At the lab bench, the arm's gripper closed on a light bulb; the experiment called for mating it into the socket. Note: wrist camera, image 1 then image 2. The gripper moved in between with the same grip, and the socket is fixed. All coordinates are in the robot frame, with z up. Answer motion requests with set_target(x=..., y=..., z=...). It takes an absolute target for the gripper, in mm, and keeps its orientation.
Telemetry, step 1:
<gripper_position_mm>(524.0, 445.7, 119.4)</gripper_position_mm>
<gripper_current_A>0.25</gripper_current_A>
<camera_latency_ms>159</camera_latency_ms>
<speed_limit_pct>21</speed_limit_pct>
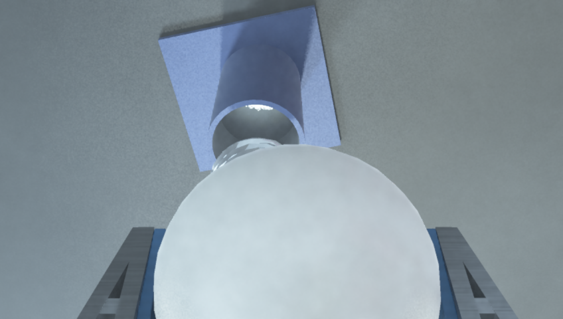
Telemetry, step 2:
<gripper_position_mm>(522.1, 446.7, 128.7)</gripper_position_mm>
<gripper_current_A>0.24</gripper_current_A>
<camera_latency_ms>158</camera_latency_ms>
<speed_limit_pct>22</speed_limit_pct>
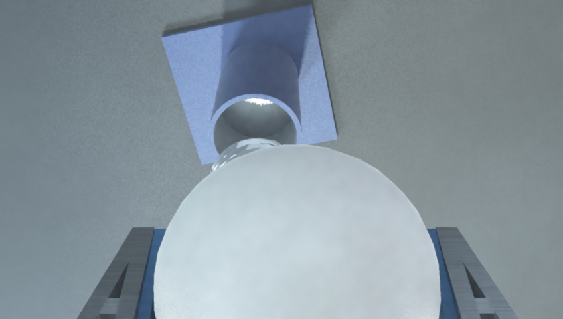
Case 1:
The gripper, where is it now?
(522.1, 446.7, 128.7)

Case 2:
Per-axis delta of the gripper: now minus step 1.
(-1.9, 1.0, 9.3)

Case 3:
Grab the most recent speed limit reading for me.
22%

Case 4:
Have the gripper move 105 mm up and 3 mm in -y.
set_target(x=522.1, y=443.7, z=233.7)
